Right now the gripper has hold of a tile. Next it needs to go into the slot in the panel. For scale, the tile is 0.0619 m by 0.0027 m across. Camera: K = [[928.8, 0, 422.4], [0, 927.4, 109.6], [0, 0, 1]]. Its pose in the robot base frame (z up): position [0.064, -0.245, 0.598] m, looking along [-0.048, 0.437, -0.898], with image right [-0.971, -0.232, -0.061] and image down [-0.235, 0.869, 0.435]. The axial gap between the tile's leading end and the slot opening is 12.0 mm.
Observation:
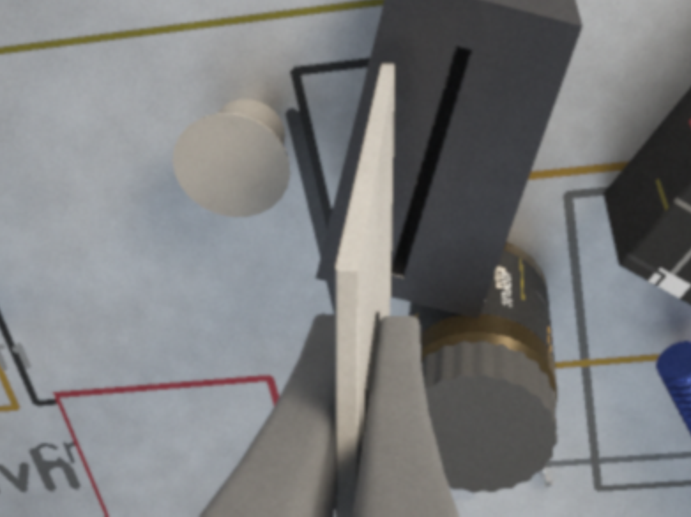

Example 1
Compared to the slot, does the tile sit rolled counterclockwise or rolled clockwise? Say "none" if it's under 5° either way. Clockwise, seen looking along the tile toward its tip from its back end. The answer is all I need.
counterclockwise
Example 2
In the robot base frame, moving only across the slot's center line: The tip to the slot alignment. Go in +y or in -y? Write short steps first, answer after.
Move right ≈ 8.4 mm, along [-1.00, -0.10, 0.00]
Move away from the camera ≈ -2.5 mm, along [-0.10, 1.00, 0.00]
y: 8.4 × -0.1 + -2.5 × 1.0 = -3.3 mm
=> -y
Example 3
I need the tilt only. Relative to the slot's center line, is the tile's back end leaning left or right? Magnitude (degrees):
2° right
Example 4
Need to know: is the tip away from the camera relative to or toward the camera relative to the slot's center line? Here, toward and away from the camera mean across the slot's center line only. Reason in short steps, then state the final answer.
Tip at (385,200), slot at (428,169)
Gap along the axis ≈ 12.0 mm
Pushed straight in, it lands at (390,173)
Its miss has a component of 9.3 px away from the camera
Scale that way ≈ 3.74 px/mm
Offset = 9.3 / 3.74 = 2.5 mm
=> away
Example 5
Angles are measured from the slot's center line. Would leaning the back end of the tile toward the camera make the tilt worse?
Yes
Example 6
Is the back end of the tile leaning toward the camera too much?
Yes
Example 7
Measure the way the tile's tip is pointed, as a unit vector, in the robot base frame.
[0.01, 0.17, -0.99]
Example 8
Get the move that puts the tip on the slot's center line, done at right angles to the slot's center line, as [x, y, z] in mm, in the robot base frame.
[-8.1, -3.3, 0.0]
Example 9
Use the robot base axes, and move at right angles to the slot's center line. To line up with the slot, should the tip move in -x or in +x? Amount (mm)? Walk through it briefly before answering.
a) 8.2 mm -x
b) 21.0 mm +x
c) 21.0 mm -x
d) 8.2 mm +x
Move right ≈ 8.4 mm, along [-1.00, -0.10, 0.00]
Move away from the camera ≈ -2.5 mm, along [-0.10, 1.00, 0.00]
x: 8.4 × -1.0 + -2.5 × -0.1 = -8.2 mm
=> a
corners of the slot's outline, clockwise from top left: (456,46), (471,50), (403,277), (389,273)
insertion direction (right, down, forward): [0.06, -0.44, 0.90]
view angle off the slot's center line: 30°
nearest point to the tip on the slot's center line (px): (424,196)
